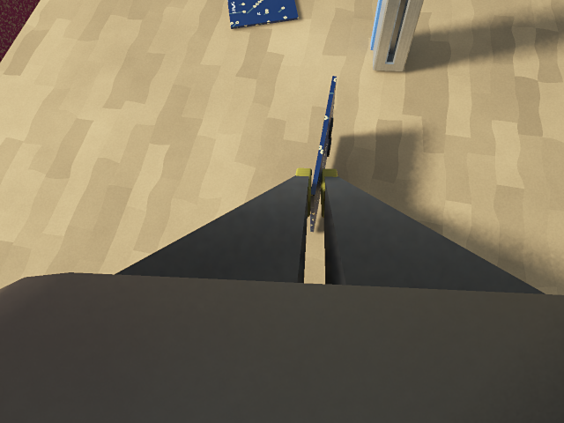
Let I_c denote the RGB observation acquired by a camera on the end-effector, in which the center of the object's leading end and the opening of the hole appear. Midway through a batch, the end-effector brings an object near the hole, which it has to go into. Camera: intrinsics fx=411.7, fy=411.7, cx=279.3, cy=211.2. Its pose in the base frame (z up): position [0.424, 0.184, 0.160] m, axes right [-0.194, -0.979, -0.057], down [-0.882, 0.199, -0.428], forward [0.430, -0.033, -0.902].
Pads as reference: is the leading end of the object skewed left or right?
Right
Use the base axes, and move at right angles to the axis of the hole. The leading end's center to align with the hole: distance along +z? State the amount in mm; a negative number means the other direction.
2.5
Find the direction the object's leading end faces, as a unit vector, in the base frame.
[0.92, -0.39, 0.06]
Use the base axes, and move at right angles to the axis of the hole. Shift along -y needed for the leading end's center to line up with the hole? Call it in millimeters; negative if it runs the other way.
25.2
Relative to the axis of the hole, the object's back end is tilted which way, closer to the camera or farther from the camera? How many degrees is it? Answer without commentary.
3° farther
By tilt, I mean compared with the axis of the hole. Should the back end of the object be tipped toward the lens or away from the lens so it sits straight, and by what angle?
Toward the lens, 3°
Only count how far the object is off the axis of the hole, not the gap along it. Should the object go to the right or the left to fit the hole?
It should go to the right.
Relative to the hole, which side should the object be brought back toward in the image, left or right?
Right
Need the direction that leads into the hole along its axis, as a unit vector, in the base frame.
[0.95, -0.30, 0.00]
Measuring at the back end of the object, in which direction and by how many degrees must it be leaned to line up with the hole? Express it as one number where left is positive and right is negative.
-5°
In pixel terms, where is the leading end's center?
(332, 106)
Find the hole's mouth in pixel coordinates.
(397, 30)
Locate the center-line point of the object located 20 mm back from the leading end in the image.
(324, 147)
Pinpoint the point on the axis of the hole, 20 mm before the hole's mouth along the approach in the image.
(398, 64)
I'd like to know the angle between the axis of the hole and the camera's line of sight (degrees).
41
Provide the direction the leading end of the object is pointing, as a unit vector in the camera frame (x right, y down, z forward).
[0.20, -0.91, 0.35]
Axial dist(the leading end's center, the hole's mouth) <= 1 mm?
No
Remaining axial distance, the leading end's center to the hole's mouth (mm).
42.2 mm
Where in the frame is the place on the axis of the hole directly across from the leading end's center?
(398, 105)
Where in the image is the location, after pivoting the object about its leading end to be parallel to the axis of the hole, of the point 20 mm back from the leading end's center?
(329, 146)
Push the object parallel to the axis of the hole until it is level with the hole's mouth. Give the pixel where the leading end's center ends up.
(337, 32)
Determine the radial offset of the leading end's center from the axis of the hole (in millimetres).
26.5
